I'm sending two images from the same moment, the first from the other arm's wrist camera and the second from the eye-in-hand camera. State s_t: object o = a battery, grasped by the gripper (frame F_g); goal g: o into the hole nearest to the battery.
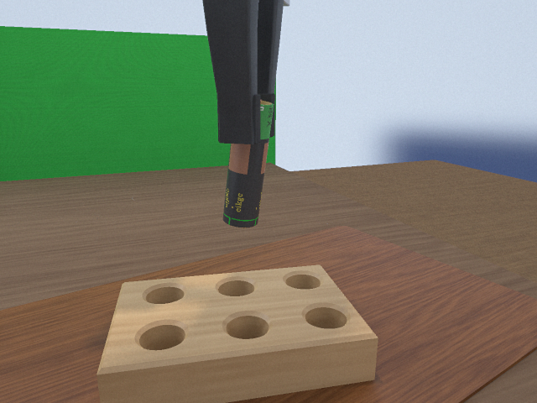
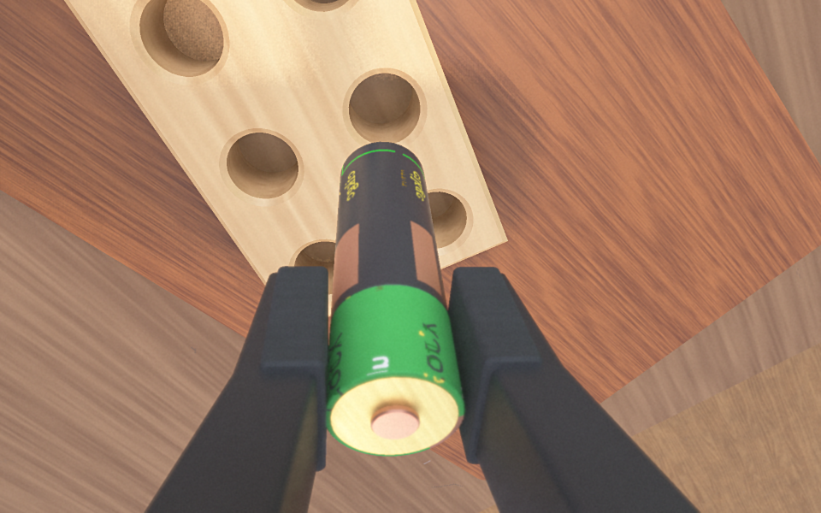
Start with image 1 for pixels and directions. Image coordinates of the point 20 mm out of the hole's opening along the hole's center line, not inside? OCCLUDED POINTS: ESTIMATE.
(235, 256)

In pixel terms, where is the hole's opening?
(236, 285)

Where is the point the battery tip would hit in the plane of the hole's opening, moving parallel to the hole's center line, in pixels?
(241, 289)

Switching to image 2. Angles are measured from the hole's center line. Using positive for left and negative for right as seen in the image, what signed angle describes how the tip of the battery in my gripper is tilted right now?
-4°

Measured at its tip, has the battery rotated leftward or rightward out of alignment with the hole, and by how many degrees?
Rightward, 4°

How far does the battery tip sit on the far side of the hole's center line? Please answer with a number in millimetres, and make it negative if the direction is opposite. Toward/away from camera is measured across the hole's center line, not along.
3.6

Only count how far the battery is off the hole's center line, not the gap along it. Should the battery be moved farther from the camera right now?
No

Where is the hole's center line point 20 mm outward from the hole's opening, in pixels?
(390, 130)

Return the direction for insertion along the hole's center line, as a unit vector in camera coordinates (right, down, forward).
[-0.11, -0.50, 0.86]

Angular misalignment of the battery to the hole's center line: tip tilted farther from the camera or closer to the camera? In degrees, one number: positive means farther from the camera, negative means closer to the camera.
-8

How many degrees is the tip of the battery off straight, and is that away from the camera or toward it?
8°, toward the camera

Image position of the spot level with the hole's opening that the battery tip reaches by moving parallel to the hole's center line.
(372, 126)

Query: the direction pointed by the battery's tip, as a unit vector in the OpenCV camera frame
[-0.07, -0.62, 0.78]

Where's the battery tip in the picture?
(382, 179)

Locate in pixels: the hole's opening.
(385, 111)

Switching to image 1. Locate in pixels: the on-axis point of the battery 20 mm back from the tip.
(244, 189)

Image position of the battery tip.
(240, 220)

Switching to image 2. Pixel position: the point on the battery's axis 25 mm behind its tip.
(385, 238)

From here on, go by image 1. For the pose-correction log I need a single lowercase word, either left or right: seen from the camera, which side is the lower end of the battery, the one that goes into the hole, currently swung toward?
left

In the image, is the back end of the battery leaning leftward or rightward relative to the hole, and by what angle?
Rightward, 7°
